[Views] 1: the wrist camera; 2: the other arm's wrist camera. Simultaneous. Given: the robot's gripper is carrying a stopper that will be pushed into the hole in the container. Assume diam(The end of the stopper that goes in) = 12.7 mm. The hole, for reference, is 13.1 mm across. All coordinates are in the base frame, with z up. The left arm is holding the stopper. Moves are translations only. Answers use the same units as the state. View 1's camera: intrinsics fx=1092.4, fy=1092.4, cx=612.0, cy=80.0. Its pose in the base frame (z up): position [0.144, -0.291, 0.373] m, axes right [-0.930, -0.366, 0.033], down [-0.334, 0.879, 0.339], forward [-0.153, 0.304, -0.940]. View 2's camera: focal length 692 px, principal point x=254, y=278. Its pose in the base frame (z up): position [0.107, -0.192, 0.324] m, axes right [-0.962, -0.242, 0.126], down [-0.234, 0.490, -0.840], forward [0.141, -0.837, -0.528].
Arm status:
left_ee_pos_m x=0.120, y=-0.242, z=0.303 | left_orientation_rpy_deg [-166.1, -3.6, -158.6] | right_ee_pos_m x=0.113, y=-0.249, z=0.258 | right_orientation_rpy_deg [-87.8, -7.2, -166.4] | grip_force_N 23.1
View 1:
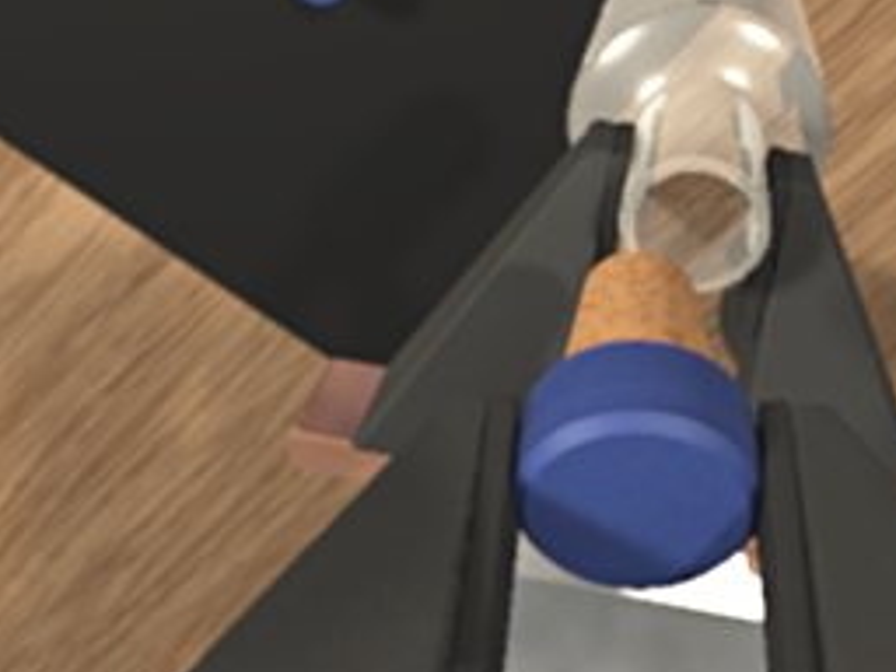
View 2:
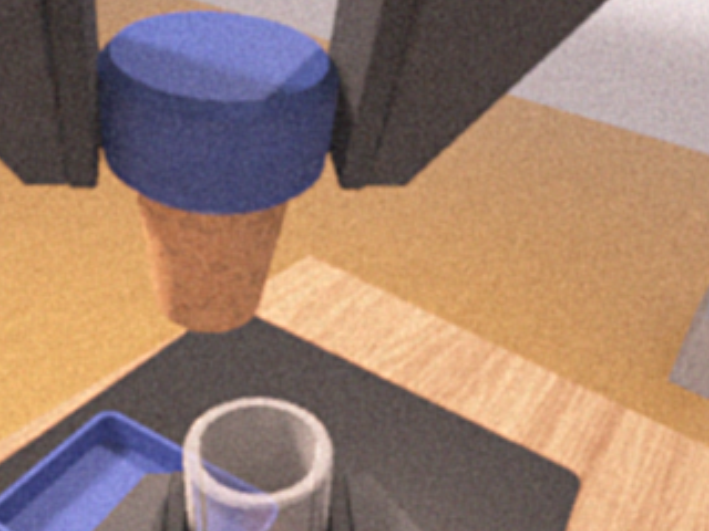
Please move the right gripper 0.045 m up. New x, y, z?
x=0.113, y=-0.249, z=0.303
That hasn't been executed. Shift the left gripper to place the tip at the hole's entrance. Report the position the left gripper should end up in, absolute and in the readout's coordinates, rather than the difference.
x=0.113, y=-0.242, z=0.285
